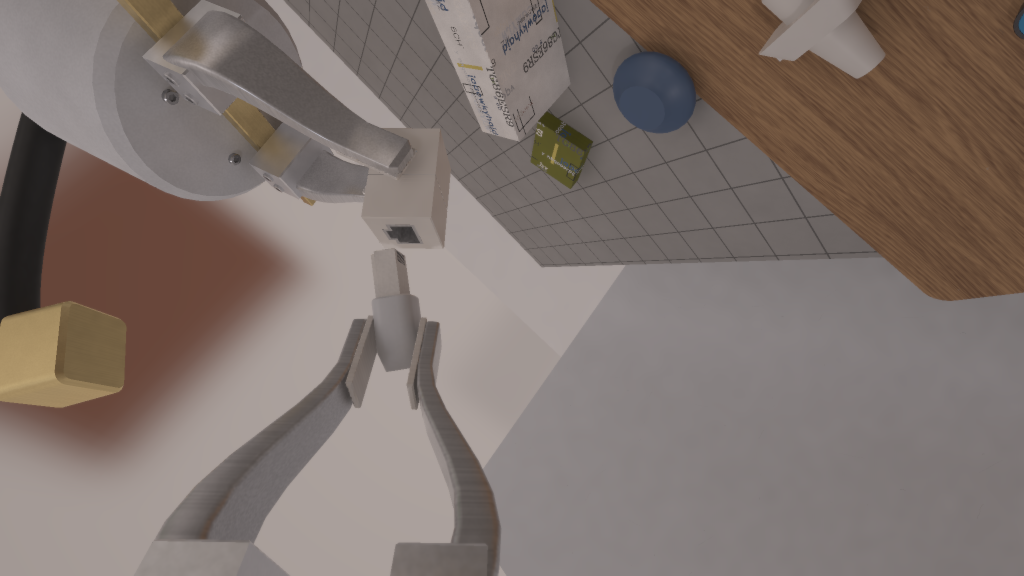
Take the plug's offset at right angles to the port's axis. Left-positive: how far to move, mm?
-4.2 mm

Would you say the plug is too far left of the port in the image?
Yes

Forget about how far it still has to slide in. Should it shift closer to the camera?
No

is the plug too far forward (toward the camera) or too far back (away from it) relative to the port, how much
too far forward, 2.5 mm

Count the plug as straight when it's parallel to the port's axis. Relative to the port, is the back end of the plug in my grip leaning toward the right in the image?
Yes

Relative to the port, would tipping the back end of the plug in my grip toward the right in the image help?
No

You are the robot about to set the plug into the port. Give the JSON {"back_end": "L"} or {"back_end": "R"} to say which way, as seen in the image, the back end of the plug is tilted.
{"back_end": "R"}

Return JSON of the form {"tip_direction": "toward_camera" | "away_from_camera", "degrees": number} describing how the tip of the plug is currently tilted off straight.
{"tip_direction": "toward_camera", "degrees": 9}

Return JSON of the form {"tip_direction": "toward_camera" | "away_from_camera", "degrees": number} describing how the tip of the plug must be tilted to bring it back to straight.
{"tip_direction": "away_from_camera", "degrees": 9}

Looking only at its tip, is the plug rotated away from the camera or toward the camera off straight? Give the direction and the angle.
Toward the camera, 9°
